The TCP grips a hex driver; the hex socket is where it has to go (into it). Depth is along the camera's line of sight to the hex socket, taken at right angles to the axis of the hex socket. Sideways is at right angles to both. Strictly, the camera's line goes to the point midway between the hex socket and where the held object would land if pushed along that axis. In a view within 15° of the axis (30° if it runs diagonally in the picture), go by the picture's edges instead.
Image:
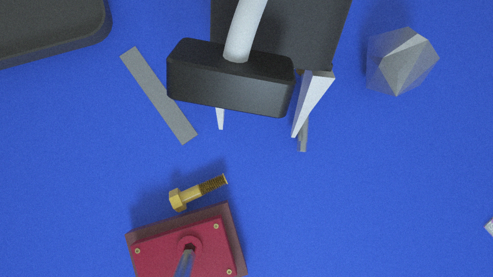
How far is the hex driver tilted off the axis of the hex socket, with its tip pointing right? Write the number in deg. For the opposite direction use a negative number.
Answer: -2.2

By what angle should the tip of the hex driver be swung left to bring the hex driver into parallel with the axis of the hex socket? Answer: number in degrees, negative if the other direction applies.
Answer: -2.2

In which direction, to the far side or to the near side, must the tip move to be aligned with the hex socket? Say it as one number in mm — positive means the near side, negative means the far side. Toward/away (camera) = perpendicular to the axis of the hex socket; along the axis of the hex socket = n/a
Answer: -9.7

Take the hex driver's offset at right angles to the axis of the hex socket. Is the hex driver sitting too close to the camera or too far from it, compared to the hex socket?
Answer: Too close

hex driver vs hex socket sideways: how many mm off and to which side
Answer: 1.6 mm, right

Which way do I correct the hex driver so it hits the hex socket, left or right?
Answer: left

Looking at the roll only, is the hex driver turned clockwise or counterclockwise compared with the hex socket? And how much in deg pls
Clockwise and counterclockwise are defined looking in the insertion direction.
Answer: 15.0 degrees clockwise

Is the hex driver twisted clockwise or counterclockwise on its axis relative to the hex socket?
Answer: clockwise

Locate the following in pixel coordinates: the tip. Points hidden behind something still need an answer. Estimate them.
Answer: (188, 255)

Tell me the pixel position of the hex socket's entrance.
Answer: (189, 249)

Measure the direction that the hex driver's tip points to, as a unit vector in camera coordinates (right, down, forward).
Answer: [-0.09, 0.06, 0.99]

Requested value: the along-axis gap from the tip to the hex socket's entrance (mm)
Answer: 40.2

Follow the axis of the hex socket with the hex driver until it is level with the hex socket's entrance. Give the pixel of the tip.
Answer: (196, 238)
